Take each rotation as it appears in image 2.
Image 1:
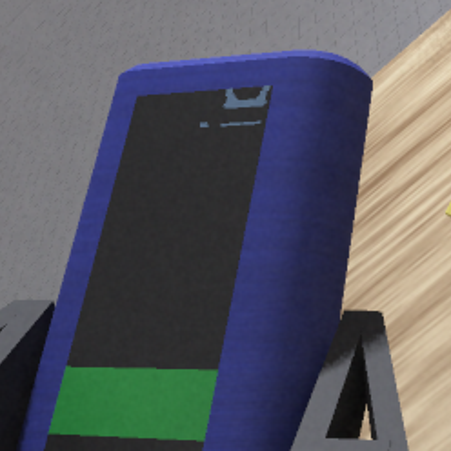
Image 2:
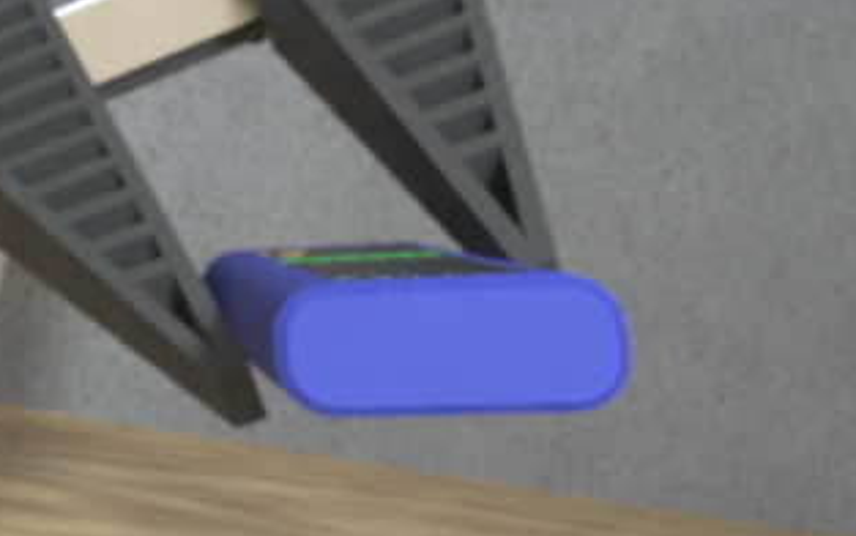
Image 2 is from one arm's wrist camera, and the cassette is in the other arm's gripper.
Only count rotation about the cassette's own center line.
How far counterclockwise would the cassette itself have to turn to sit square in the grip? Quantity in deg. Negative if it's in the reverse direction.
19

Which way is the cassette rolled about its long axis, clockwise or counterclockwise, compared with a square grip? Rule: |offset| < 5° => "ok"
Clockwise
